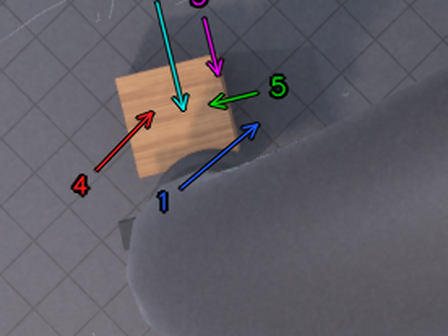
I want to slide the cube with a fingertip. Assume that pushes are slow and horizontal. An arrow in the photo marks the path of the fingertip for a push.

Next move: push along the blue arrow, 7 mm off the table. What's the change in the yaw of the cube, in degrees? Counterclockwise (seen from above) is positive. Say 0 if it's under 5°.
20
